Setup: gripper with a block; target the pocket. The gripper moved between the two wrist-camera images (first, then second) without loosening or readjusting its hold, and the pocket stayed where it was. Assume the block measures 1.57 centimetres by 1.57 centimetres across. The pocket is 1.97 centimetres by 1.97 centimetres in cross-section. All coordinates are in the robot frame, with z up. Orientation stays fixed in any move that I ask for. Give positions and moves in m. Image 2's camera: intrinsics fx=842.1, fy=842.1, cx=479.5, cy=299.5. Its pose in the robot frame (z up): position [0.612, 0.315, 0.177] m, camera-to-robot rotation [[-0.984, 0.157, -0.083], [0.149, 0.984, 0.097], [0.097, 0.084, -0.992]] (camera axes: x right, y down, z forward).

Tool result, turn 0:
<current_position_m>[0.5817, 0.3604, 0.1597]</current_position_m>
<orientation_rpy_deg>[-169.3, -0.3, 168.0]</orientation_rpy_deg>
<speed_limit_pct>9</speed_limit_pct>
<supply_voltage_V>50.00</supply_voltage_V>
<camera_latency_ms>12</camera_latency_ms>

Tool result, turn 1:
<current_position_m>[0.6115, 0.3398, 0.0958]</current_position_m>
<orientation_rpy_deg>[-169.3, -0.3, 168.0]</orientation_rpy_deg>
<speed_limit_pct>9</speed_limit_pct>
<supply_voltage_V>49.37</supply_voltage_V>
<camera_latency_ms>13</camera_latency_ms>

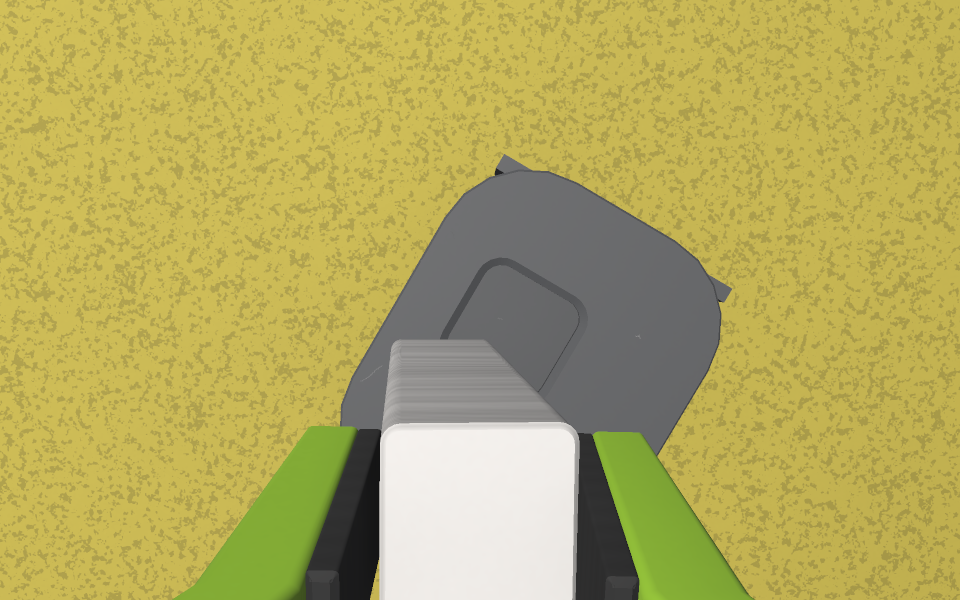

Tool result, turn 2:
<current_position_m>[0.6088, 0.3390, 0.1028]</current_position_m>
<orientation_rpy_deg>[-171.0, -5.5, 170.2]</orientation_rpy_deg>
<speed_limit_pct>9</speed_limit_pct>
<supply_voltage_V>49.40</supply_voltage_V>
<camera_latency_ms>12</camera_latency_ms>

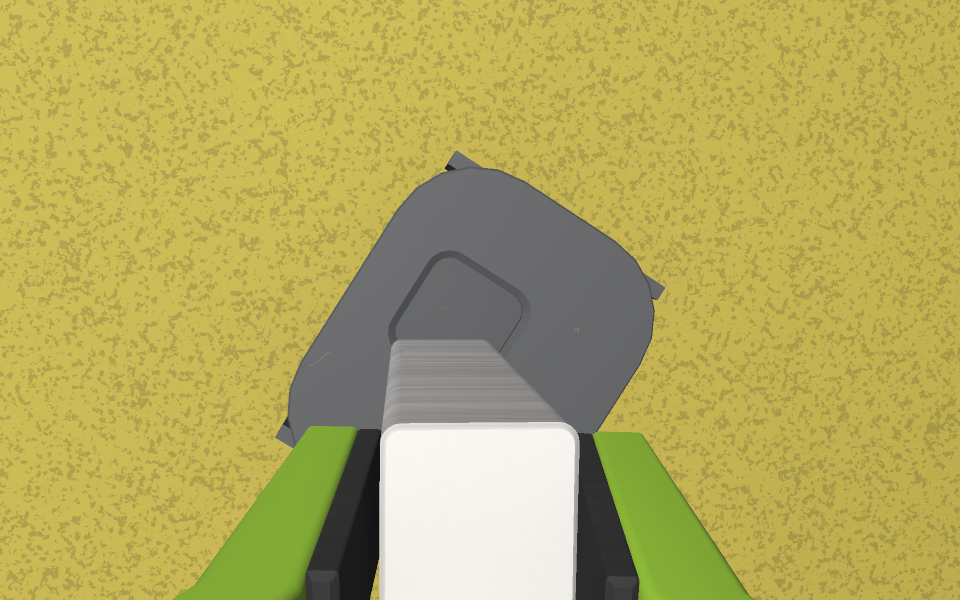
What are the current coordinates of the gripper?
[0.6088, 0.3390, 0.1028]
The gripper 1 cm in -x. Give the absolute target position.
[0.5988, 0.3390, 0.1028]
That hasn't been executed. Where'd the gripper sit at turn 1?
[0.6115, 0.3398, 0.0958]
